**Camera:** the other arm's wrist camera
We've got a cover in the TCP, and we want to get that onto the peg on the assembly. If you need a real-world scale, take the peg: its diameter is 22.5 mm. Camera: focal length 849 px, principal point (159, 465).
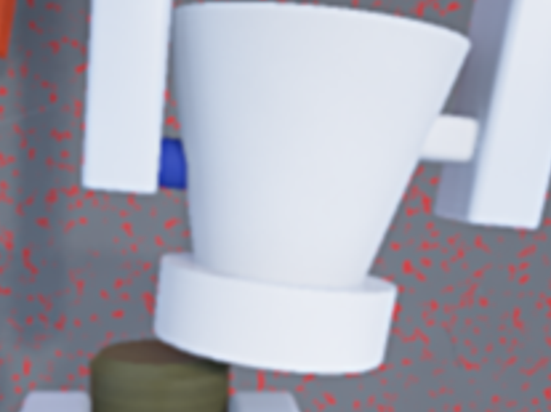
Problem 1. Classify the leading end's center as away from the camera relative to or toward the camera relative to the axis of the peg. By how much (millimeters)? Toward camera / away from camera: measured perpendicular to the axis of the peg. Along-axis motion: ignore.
2.8 mm toward
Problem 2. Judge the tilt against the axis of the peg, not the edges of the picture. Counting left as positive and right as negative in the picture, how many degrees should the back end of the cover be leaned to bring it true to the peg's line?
6.3°
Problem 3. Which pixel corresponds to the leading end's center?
(266, 343)
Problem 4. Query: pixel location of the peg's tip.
(159, 351)
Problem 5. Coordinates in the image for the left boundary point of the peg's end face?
(100, 350)
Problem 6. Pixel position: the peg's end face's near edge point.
(155, 364)
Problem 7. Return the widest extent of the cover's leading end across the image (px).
228
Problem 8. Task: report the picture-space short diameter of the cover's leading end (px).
45
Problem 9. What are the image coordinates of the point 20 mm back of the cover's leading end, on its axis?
(287, 207)
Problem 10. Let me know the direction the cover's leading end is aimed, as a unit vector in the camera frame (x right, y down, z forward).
[-0.11, 0.93, 0.34]
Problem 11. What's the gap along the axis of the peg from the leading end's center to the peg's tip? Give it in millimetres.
2.0 mm
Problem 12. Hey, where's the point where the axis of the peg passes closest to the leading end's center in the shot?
(159, 338)
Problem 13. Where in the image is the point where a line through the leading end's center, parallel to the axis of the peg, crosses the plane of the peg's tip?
(266, 356)
